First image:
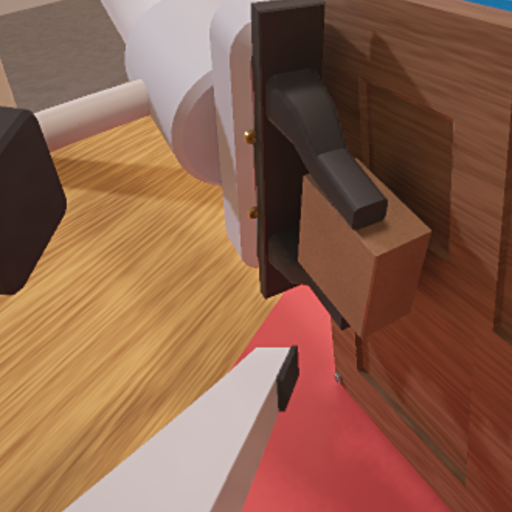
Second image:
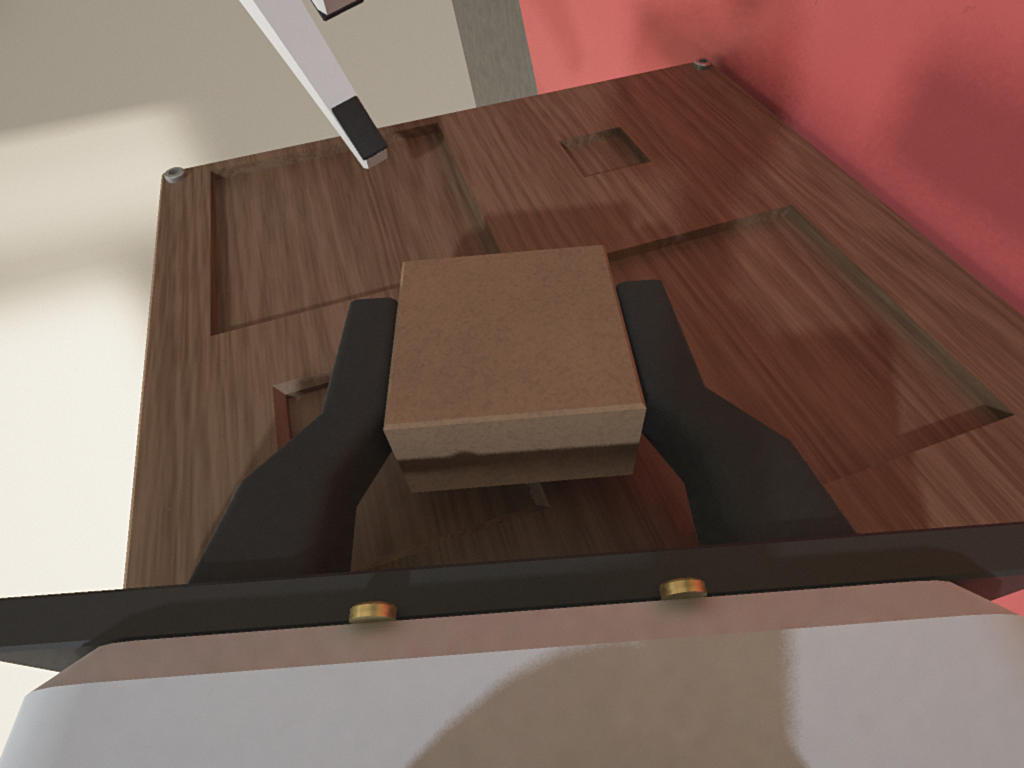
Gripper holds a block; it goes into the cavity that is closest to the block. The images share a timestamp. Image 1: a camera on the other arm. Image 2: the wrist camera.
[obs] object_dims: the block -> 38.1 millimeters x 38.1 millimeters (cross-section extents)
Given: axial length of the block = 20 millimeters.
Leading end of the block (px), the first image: (384, 235)
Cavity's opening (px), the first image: (402, 166)
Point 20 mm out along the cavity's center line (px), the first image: (347, 185)
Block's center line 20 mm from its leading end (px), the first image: (333, 258)
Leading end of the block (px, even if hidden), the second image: (515, 397)
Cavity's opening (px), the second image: (399, 441)
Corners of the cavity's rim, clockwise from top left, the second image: (282, 390), (472, 336), (535, 501), (301, 580)
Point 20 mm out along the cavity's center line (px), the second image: (373, 381)
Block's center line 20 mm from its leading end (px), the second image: (508, 324)
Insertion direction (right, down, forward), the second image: [0.04, 0.59, 0.81]
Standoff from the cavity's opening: 6 mm
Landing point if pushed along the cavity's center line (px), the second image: (517, 414)
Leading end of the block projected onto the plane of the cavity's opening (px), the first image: (399, 229)
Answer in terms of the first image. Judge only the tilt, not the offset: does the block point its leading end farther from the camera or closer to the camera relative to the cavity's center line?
Farther
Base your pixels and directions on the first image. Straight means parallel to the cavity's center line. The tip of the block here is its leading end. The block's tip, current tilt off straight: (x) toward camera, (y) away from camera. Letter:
y
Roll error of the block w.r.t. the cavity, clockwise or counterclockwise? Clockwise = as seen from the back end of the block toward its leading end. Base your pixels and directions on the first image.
Clockwise
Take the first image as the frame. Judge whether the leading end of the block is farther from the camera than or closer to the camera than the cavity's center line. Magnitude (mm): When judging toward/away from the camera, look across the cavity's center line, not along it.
Farther, 15 mm
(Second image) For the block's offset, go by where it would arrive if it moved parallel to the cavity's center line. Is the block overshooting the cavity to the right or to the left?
right
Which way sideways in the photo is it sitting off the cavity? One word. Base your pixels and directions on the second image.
right
